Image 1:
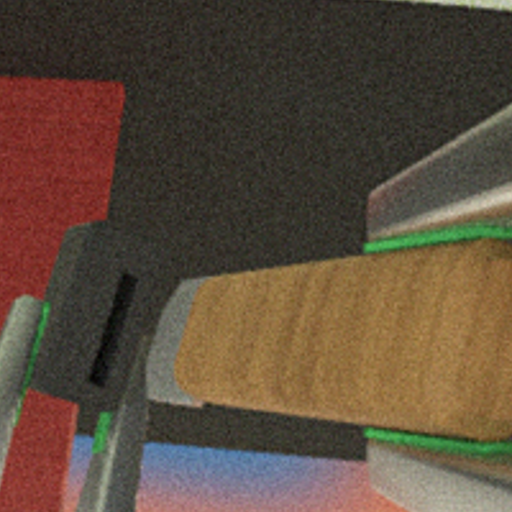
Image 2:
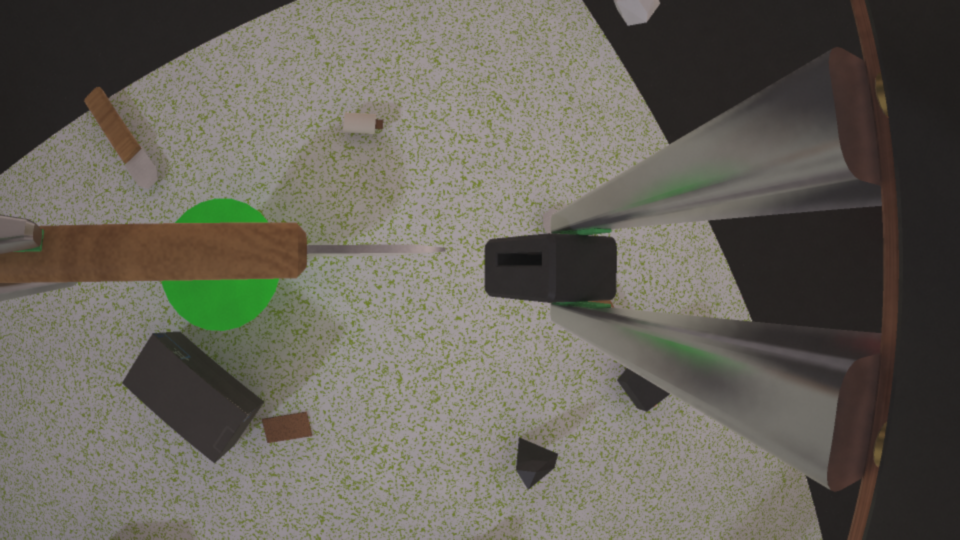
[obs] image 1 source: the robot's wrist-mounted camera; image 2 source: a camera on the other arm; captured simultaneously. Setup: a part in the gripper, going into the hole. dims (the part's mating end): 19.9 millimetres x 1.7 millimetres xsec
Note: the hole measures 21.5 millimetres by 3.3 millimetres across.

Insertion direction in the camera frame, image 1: [-0.32, -0.06, 0.95]
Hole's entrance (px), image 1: (113, 329)
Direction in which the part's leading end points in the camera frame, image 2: [0.90, -0.01, 0.43]
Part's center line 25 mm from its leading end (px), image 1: (202, 340)
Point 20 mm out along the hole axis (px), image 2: (444, 258)
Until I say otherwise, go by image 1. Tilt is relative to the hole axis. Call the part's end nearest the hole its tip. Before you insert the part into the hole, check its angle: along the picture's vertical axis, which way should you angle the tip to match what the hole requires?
Up
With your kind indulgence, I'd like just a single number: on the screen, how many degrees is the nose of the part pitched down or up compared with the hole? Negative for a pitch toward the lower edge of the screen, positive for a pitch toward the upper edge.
-2°
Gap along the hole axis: 22.4 mm
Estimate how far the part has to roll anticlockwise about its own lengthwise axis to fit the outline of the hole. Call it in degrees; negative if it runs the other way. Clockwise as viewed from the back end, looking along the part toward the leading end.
-1
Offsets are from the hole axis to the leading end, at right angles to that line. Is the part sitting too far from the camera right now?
Yes
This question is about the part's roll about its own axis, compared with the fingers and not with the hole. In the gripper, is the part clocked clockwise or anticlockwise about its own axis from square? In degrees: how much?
17° clockwise
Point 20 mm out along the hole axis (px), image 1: (144, 332)
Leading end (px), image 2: (437, 250)
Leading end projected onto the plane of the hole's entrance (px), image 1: (120, 336)
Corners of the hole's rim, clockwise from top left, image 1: (123, 271), (139, 277), (104, 387), (87, 382)
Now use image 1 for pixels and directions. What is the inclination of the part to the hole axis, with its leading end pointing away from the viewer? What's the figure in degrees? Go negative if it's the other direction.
1
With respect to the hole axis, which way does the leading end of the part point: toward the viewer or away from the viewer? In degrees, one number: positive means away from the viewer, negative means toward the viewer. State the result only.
1
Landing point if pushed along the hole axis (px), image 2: (518, 252)
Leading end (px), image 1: (156, 340)
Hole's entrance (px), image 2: (517, 259)
